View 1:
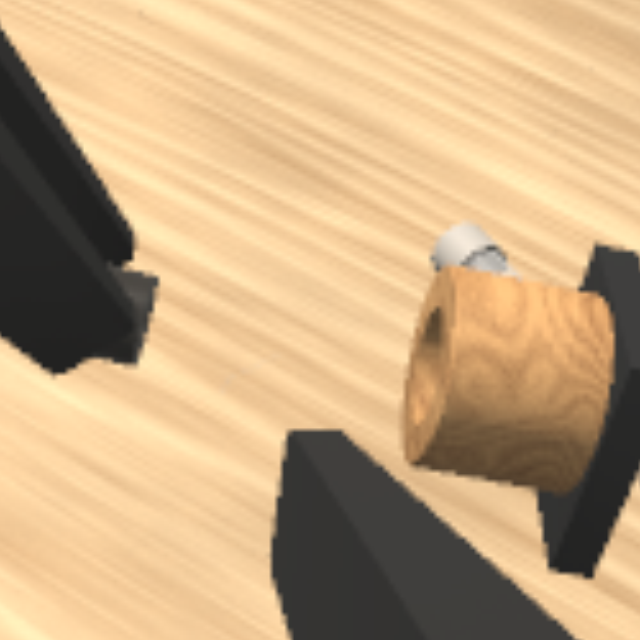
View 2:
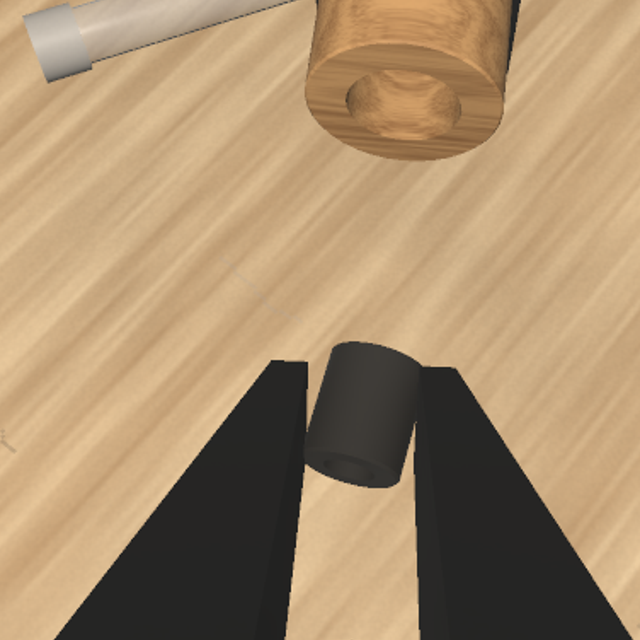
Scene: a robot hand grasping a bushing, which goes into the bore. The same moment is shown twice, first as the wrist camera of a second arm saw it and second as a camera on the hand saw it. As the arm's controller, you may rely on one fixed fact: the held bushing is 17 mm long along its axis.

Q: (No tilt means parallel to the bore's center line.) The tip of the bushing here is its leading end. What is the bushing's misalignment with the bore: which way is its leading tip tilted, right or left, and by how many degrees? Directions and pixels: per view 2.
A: Right, 8.7 degrees
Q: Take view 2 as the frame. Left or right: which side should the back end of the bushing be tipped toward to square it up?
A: Right
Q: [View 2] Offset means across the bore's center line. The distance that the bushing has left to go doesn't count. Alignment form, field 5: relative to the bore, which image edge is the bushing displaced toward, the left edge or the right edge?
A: Right edge
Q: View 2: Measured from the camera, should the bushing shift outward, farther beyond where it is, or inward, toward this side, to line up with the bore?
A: Inward
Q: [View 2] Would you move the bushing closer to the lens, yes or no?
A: Yes
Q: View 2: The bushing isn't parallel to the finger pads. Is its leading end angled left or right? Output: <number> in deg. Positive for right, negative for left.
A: 13.0
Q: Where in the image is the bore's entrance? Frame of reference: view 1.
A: [427, 365]
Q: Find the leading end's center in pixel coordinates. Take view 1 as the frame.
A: [145, 321]
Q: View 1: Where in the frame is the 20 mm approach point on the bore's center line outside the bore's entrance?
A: [303, 341]
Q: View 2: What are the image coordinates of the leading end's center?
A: [379, 364]
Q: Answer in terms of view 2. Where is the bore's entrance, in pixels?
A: [403, 106]
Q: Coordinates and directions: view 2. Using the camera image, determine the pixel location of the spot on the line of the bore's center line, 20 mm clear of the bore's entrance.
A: [390, 214]
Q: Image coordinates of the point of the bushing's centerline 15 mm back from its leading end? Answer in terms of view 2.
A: [352, 459]
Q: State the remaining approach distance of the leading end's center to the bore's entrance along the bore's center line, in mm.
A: 44.5 mm
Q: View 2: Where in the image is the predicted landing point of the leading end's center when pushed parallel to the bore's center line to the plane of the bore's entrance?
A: [408, 110]
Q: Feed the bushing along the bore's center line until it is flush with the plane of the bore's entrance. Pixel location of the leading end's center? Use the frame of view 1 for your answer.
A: [426, 373]
